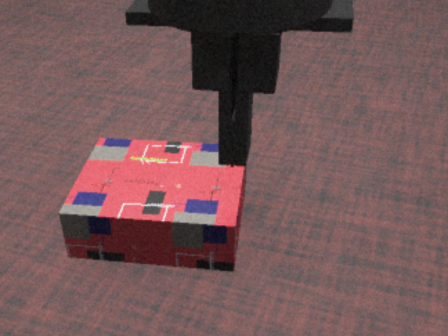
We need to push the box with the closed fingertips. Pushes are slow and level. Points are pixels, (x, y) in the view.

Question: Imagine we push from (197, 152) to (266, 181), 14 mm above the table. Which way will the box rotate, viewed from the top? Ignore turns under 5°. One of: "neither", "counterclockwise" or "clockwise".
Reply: clockwise
